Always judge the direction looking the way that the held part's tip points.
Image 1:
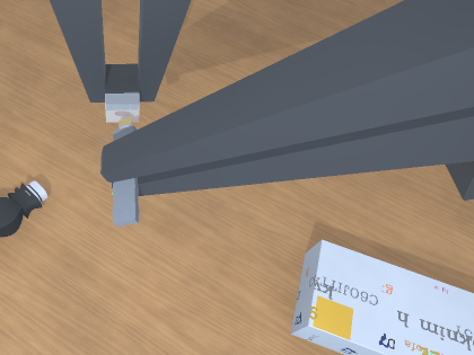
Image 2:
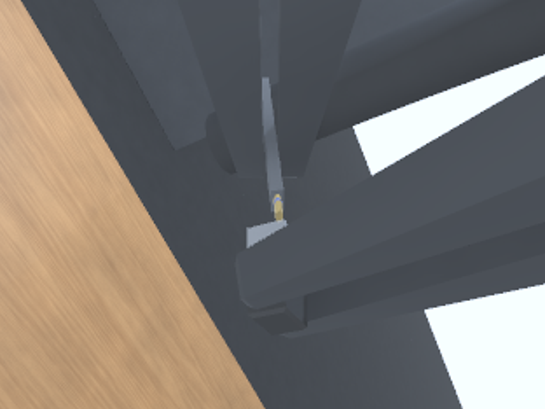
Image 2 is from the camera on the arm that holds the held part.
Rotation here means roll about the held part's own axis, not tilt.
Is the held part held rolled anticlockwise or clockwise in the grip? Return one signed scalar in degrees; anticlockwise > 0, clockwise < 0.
0

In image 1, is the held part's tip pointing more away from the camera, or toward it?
Away

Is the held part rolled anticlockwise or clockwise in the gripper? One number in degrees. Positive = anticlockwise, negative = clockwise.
0
